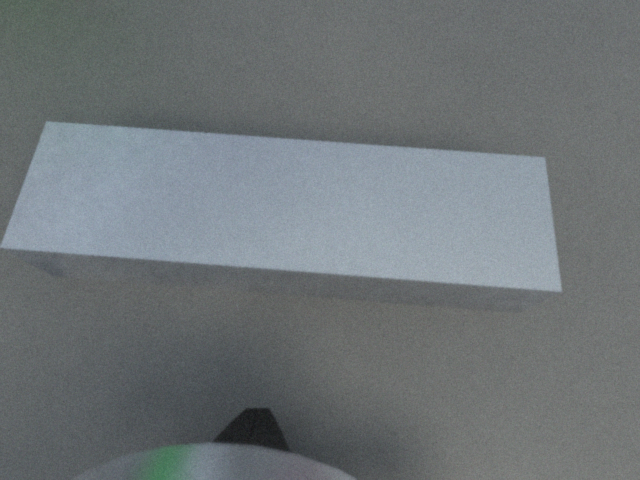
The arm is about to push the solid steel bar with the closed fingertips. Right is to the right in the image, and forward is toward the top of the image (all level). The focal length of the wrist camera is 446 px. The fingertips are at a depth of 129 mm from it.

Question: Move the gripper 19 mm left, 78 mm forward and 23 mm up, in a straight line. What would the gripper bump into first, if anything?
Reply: The solid steel bar

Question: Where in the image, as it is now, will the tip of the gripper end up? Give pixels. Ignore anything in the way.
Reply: [199, 155]
